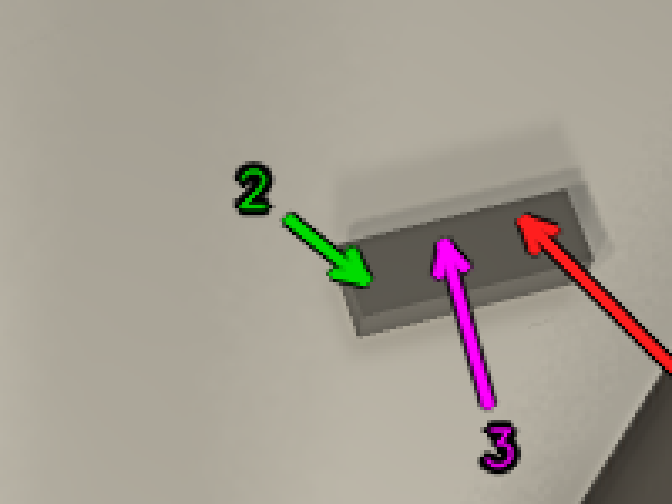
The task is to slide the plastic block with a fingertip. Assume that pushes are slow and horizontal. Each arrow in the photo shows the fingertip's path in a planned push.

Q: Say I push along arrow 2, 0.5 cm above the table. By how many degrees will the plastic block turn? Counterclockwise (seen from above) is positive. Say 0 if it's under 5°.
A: 19
